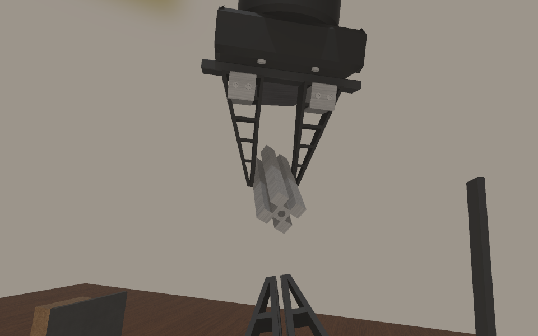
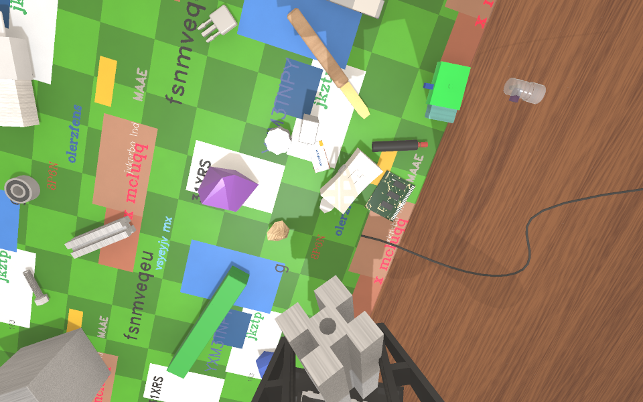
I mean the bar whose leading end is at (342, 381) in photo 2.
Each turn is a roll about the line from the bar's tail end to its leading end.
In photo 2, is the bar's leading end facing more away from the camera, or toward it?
Away

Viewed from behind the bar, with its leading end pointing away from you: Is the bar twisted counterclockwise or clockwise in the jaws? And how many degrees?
29° counterclockwise

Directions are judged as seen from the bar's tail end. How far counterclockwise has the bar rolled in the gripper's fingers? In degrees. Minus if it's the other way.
29
